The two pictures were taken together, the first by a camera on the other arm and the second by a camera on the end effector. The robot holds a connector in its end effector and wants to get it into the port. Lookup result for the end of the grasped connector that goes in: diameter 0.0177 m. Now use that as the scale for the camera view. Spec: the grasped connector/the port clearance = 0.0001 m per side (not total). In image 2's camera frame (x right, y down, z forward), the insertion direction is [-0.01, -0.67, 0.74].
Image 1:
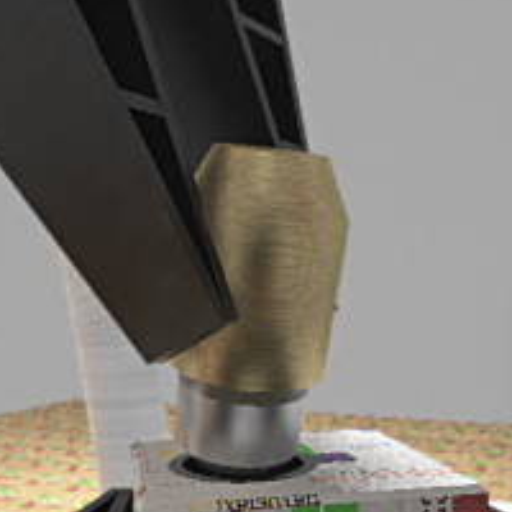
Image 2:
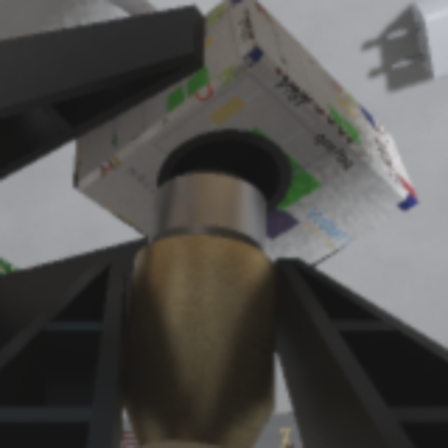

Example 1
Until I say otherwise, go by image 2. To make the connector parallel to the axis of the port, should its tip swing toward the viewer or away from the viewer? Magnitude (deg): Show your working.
If it were straight, the connector would be seen about 44° from end-on
It's seen about 58° from end-on
Its back end leans 58 - 44 = 14° away from the viewer, so its tip points toward the viewer
=> 14° away
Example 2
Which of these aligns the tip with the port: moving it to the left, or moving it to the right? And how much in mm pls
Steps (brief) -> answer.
Tip at (210, 190), port at (224, 181)
Gap along the axis ≈ 1.8 mm
Pushed straight in, it lands at (209, 182)
Its miss has a component of 14.9 px to the left
Scale that way ≈ 6.22 px/mm
Offset = 14.9 / 6.22 = 2.4 mm
=> 2.4 mm right
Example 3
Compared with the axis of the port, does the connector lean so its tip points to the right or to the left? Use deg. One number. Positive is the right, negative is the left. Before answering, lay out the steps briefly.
Tip at (210, 190)
30 mm back along its center line: (197, 374)
If it were straight, that would be at (230, 351)
The difference has a component of 36.6 px to the left
At about 7.51 px/mm, that's 36.6 / 7.51 = 4.9 mm
Its back end leans asin(4.9 / 30) = 9° that way, so its tip points to the right
=> 9
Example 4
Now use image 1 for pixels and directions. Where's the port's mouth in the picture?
(242, 462)
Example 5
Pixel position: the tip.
(234, 453)
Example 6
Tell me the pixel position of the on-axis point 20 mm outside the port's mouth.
(240, 324)
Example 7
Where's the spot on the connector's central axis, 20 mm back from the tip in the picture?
(251, 318)
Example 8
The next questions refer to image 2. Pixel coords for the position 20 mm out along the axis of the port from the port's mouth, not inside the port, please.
(238, 278)
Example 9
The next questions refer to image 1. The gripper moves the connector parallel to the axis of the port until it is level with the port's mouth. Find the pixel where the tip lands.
(234, 466)
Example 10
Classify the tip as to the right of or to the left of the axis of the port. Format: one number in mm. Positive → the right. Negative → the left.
-1.2
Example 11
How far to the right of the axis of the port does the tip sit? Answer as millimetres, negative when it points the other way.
-1.2
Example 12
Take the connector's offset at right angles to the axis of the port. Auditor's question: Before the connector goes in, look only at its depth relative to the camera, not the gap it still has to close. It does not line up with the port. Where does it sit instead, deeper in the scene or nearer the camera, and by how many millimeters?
Nearer the camera, 2.1 mm
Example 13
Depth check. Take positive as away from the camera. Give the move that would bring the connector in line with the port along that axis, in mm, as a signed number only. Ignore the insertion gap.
+2.1
